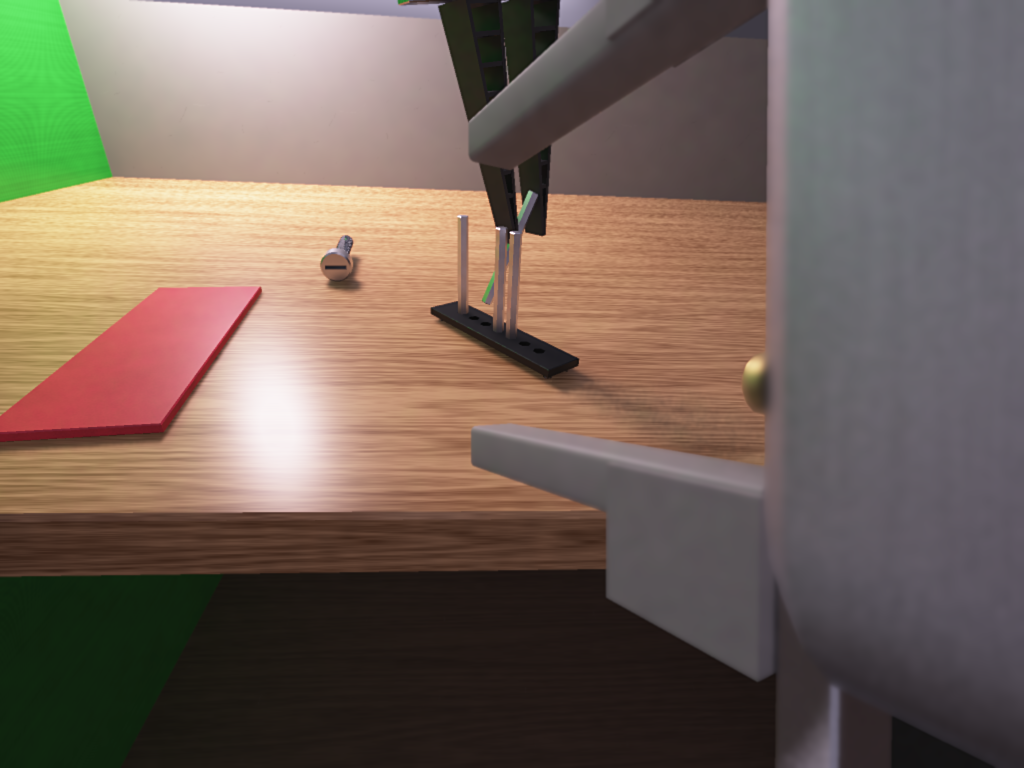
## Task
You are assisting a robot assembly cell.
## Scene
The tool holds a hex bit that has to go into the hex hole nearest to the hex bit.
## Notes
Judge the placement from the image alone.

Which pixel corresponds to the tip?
(486, 302)
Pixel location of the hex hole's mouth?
(485, 324)
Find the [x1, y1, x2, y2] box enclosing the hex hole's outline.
[480, 322, 491, 326]
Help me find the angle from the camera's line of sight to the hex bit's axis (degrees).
78
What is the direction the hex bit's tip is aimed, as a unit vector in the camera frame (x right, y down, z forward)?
[-0.41, 0.85, 0.33]
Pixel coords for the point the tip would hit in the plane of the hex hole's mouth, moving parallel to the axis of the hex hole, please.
(485, 323)
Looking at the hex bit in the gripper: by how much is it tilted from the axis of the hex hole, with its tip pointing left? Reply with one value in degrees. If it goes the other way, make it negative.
22
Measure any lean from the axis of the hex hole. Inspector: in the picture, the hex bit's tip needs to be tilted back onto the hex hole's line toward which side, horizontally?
Right
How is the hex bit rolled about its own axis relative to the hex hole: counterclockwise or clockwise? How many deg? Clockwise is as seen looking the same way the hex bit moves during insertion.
Hard to tell from this view: probably between 13° clockwise and 29° counterclockwise. A closer look or another angle would help.
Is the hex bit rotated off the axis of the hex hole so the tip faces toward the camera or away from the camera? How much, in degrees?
7° toward
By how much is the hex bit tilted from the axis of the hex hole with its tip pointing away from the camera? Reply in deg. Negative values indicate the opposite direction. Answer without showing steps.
-7
